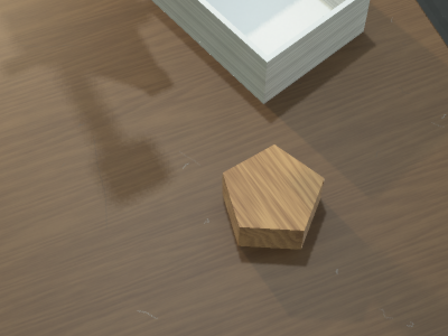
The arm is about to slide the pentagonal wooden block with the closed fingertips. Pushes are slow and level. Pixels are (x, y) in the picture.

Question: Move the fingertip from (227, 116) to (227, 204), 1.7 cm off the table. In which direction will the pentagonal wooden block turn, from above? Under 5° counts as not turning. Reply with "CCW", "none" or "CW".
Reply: CCW
